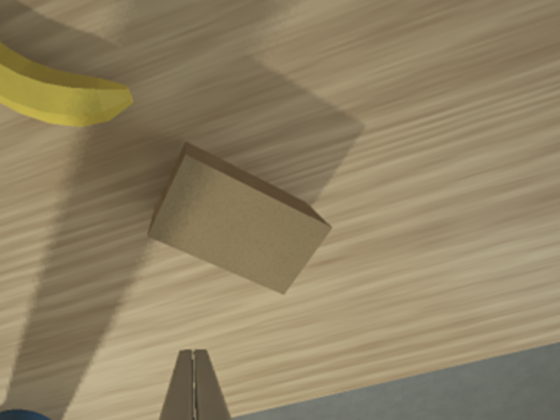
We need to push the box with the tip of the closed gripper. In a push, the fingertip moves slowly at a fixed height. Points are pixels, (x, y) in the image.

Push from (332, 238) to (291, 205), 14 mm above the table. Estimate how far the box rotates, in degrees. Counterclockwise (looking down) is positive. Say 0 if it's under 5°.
15

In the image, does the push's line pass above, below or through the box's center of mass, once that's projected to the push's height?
Above it

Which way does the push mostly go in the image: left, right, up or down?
left
